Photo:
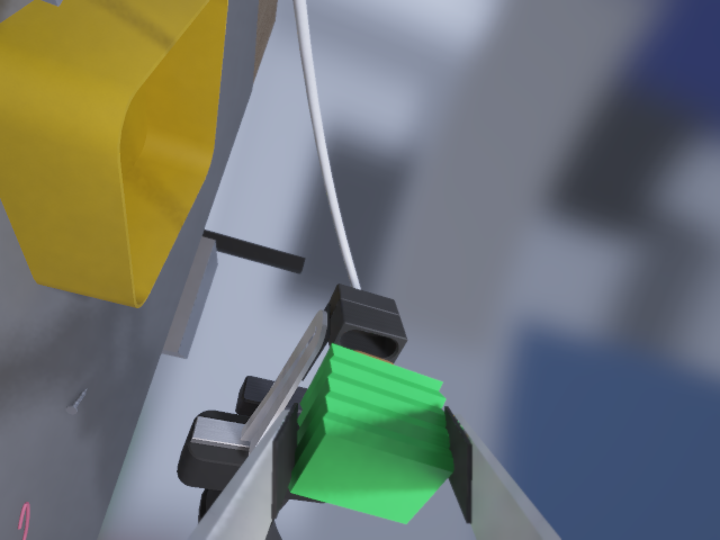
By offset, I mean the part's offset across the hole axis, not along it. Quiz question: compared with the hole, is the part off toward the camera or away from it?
Away from it

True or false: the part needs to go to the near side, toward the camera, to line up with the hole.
True

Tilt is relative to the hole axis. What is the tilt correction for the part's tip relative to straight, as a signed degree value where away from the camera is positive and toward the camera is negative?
-2°

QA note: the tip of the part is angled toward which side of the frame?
Right

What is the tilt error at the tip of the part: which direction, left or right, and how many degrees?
Right, 8°

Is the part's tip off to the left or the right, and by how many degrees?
The right, 8°

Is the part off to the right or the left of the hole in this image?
The left

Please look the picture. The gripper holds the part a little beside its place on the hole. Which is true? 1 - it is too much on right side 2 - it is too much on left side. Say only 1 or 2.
2

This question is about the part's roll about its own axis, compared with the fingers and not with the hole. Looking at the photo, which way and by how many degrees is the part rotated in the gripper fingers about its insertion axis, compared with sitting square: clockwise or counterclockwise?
clockwise, 23°
